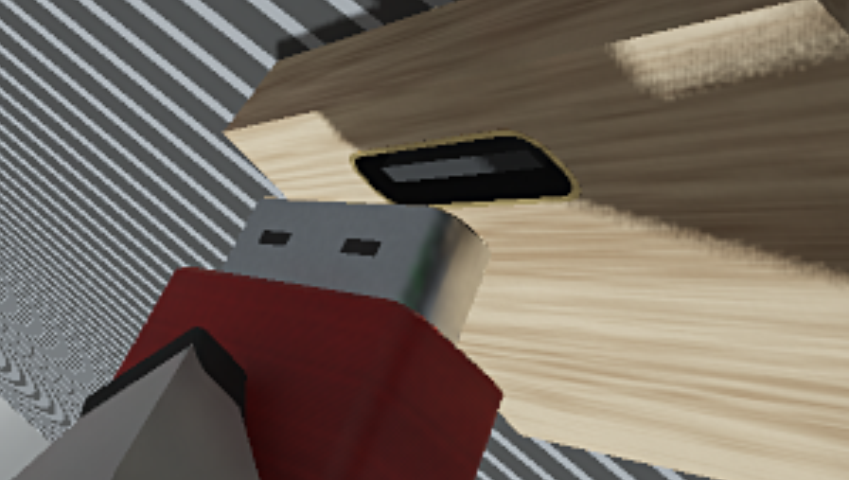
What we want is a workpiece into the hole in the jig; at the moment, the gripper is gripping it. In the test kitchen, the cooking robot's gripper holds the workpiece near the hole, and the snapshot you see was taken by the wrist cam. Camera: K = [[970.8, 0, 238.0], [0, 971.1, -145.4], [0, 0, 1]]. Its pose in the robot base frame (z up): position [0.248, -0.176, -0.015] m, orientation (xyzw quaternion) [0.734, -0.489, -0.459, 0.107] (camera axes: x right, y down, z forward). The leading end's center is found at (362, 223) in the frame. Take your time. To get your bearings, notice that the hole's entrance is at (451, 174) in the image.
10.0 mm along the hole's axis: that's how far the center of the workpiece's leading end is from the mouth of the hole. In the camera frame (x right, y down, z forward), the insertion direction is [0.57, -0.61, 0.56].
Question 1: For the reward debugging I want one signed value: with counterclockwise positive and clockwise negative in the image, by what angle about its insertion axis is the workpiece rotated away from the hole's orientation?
-7°
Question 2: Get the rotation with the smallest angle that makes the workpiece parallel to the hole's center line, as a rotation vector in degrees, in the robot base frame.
[-6, 3, 0]
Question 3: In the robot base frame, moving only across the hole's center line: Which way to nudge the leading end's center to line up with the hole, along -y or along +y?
-y
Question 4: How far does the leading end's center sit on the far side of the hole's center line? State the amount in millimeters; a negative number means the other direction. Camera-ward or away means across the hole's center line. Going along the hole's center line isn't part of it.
-2.5
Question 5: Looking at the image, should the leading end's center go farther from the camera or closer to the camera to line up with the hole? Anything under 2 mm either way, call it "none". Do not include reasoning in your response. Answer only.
farther
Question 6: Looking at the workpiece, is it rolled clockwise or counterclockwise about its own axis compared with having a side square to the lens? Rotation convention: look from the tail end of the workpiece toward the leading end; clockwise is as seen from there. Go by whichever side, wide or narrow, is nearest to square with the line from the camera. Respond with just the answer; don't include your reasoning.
clockwise
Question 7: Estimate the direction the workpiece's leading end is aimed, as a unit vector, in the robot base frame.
[0.04, 0.10, -0.99]
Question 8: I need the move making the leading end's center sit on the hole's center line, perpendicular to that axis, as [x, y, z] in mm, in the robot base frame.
[-2.4, -4.5, 0.0]
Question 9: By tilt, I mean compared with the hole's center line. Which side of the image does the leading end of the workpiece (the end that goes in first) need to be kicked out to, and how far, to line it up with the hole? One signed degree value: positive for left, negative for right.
-6°
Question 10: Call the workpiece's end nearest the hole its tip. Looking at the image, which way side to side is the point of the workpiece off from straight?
Left
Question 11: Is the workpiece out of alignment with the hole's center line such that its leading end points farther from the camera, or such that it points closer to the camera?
closer
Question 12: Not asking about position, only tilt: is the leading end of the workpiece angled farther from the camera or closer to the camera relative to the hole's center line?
closer
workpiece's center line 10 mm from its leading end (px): (312, 331)
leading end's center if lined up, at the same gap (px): (400, 263)
